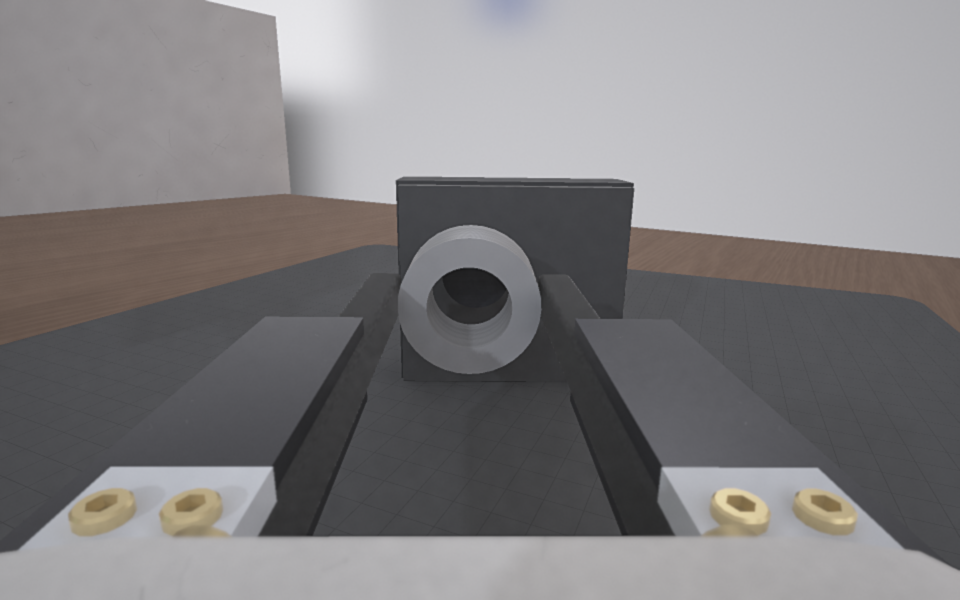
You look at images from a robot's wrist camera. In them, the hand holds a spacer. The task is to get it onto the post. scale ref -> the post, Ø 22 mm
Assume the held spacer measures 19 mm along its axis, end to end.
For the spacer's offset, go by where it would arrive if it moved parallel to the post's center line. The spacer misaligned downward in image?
Yes

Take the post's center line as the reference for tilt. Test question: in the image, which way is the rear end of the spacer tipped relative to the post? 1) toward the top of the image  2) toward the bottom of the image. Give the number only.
2

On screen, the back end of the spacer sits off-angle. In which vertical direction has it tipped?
Down

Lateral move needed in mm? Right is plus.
1.7 mm

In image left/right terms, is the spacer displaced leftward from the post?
Yes
